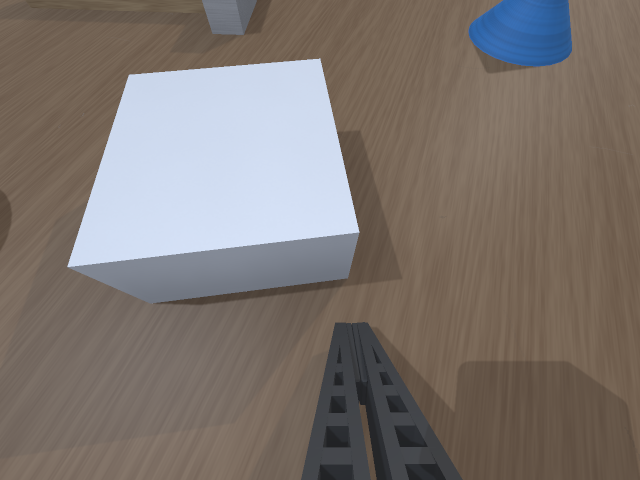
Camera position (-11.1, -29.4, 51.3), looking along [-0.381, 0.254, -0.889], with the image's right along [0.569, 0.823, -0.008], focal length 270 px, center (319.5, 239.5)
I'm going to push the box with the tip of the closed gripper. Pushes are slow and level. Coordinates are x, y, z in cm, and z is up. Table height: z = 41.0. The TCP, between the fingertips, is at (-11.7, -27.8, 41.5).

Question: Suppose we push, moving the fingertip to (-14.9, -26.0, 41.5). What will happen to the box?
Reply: It slides, and turns counterclockwise by about 10° (seen from above).

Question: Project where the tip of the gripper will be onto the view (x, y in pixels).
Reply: (336, 240)

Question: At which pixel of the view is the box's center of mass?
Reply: (238, 176)

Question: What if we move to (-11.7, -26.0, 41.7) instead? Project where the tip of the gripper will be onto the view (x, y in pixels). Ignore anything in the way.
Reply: (390, 303)

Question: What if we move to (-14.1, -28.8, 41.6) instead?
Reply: (289, 292)

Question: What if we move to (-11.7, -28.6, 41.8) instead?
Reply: (331, 346)

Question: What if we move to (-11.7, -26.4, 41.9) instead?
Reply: (384, 307)
